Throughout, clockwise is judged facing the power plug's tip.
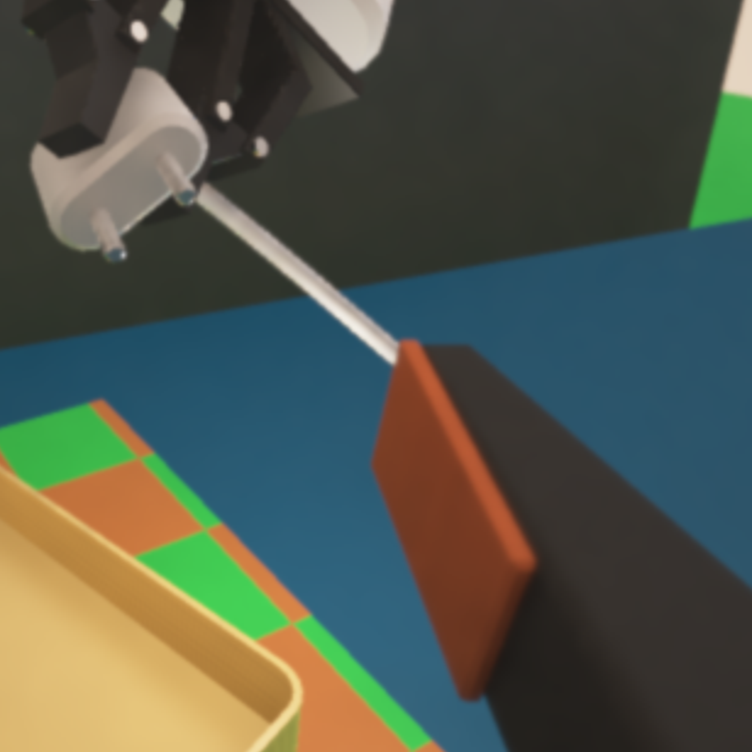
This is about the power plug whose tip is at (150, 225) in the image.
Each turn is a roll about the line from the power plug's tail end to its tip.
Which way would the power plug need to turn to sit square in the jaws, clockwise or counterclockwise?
counterclockwise
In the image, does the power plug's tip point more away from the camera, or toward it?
toward
